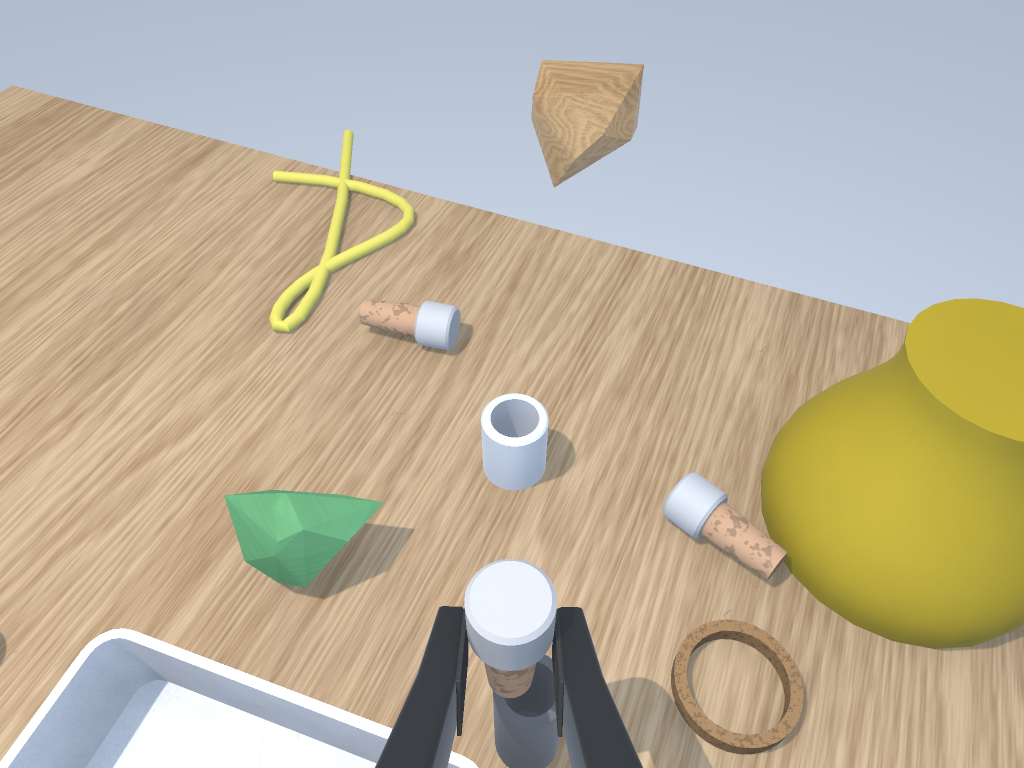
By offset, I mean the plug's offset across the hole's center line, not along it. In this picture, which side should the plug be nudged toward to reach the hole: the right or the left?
It should be nudged toward the right.

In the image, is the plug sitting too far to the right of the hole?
No
